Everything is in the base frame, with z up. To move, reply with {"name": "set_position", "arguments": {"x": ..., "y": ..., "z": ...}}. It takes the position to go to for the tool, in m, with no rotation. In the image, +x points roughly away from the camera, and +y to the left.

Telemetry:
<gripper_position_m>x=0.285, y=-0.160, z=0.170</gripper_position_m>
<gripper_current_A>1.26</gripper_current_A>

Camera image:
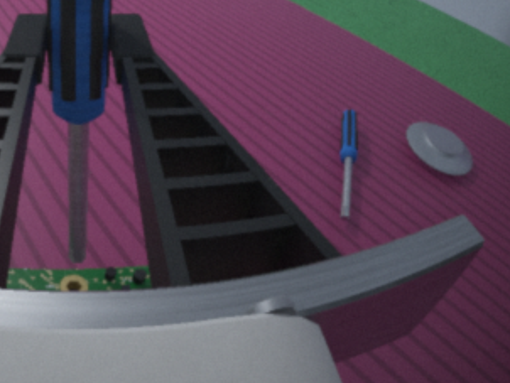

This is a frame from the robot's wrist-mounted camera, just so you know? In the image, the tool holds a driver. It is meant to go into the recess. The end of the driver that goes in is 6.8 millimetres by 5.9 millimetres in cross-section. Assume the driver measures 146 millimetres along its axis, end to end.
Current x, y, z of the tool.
x=0.285, y=-0.160, z=0.170
